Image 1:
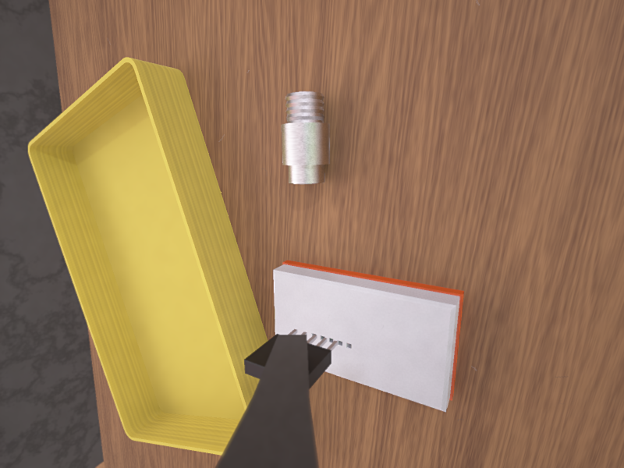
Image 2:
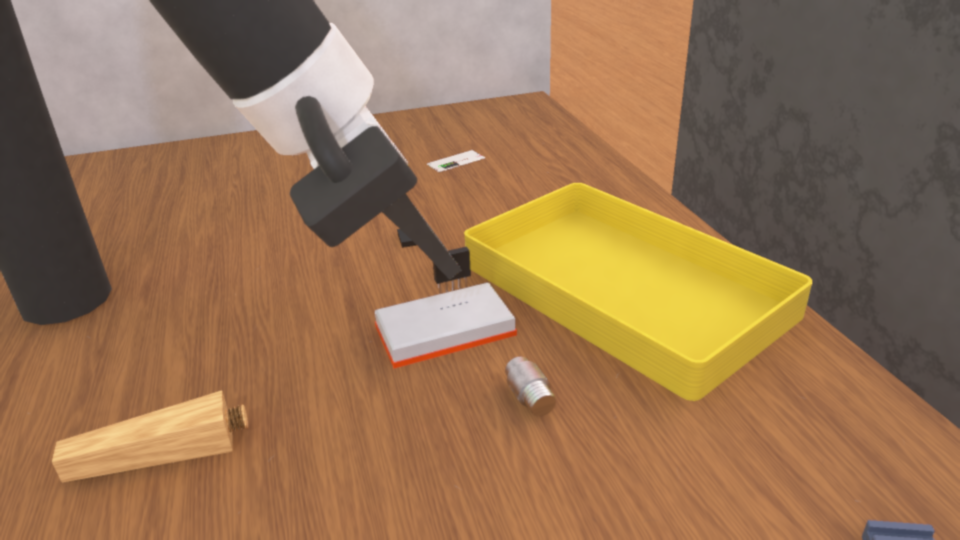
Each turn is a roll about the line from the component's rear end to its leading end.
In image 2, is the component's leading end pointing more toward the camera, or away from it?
Away
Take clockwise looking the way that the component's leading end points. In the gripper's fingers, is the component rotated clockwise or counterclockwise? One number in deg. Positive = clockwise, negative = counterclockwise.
0
